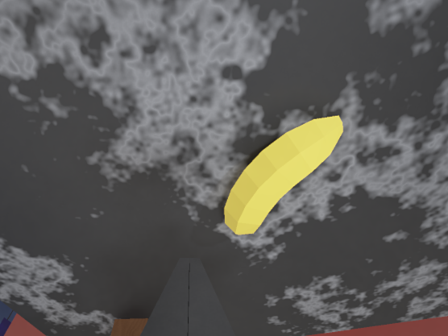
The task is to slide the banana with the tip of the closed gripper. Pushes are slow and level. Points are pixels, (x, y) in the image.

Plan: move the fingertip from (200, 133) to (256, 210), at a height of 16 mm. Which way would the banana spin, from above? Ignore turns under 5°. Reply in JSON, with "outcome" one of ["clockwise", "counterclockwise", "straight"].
{"outcome": "counterclockwise"}
